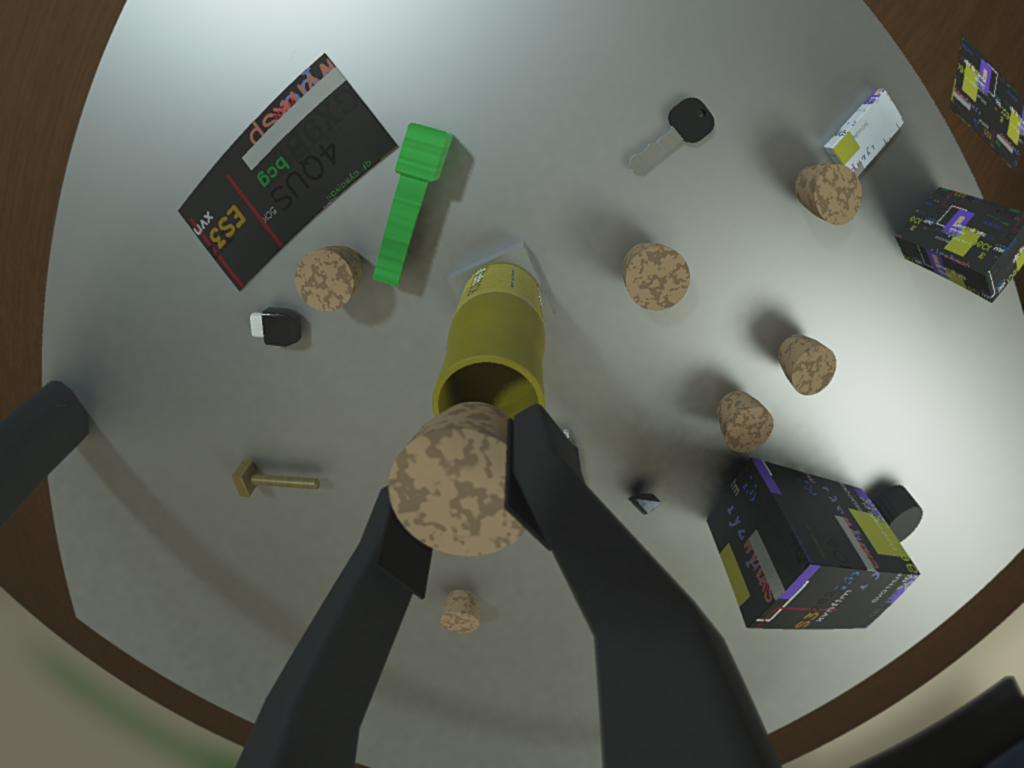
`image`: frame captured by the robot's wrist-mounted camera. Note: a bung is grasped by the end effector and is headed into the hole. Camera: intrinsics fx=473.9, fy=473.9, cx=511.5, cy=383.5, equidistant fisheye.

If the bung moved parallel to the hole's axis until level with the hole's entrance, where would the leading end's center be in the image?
(482, 400)

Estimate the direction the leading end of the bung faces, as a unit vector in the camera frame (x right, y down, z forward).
[0.05, -0.31, 0.95]

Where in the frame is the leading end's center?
(475, 446)

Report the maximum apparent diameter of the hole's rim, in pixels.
101 px

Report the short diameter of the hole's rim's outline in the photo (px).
86 px

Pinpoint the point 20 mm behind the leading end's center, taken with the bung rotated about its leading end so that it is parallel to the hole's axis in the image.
(467, 503)

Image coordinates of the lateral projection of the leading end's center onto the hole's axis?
(482, 453)

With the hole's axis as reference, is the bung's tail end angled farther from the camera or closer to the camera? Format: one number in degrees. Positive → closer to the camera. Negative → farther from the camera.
11

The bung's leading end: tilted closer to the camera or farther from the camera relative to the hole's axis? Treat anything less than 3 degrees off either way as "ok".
Farther

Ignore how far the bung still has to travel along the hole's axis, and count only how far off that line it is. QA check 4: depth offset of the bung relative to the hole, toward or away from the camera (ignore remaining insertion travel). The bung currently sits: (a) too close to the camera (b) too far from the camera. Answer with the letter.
a

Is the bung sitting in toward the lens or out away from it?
in

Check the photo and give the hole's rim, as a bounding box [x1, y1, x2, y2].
[438, 362, 538, 448]

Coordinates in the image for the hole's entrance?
(488, 407)

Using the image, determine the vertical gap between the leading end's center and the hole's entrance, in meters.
0.0212 m

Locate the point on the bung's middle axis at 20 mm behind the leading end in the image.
(463, 488)

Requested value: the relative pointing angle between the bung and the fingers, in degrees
14 degrees

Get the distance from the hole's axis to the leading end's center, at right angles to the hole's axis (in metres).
0.0027 m
